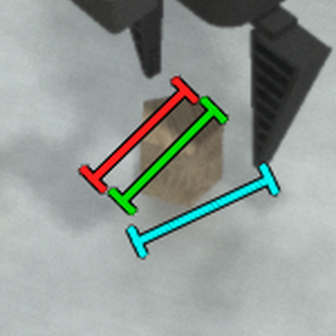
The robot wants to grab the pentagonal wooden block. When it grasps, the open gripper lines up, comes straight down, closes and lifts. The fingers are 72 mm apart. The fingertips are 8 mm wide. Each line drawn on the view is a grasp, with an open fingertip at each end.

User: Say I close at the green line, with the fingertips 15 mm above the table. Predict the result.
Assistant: It's held firmly, and lifts cleanly.
